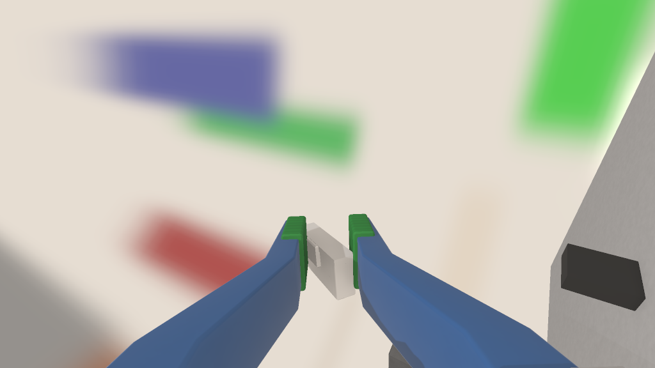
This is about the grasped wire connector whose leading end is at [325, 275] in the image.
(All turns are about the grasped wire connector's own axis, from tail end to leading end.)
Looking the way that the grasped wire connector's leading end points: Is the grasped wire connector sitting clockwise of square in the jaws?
no
